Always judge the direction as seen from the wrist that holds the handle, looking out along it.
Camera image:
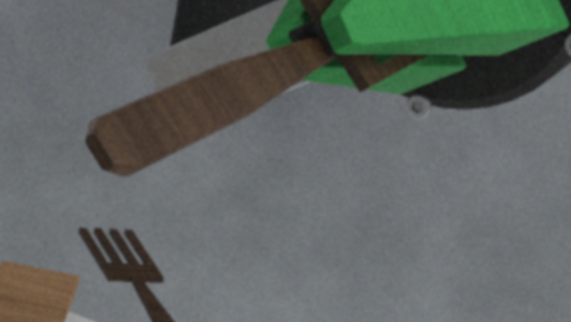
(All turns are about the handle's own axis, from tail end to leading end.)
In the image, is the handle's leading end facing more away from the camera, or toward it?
Toward

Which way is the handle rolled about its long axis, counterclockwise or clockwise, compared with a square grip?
Clockwise
